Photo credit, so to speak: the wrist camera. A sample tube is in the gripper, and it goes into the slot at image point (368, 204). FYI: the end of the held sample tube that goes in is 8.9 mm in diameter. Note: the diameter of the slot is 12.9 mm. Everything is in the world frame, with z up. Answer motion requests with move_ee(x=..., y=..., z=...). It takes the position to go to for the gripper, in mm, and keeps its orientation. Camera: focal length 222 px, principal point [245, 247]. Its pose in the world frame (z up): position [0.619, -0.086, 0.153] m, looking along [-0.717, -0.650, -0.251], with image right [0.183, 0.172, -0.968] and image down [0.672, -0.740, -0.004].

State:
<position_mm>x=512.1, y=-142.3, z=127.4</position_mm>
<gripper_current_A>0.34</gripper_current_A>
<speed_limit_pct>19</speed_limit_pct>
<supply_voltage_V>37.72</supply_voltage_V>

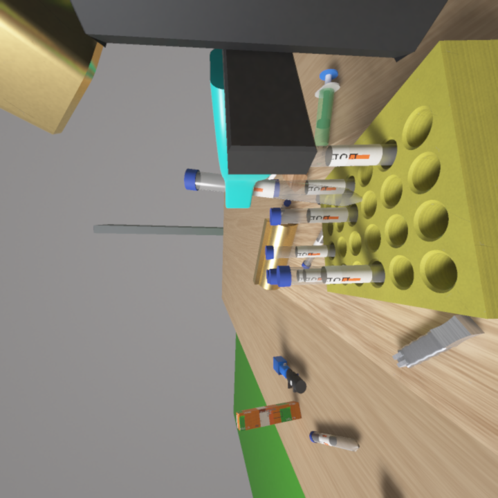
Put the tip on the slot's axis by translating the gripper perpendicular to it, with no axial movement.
move_ee(x=509.1, y=-147.7, z=125.9)
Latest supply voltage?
37.72 V
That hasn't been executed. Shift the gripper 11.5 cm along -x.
move_ee(x=397.1, y=-142.3, z=127.4)
